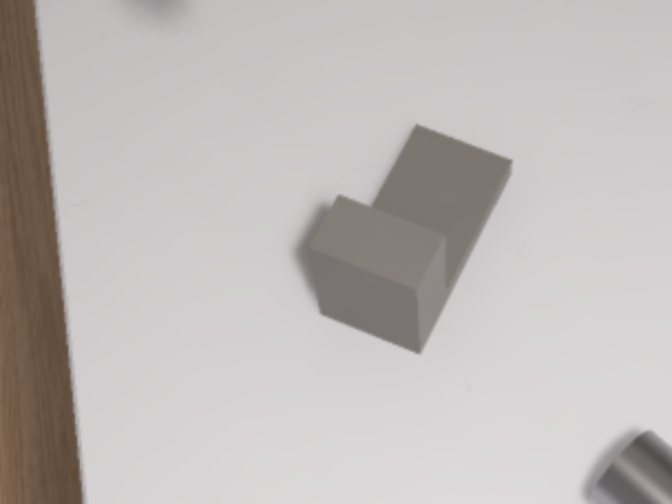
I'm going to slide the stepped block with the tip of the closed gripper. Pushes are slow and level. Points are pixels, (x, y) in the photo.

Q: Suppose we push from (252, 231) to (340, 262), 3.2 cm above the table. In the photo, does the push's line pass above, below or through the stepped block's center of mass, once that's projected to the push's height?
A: Below it

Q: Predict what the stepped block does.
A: It slides, and turns counterclockwise by about 15° (seen from above).
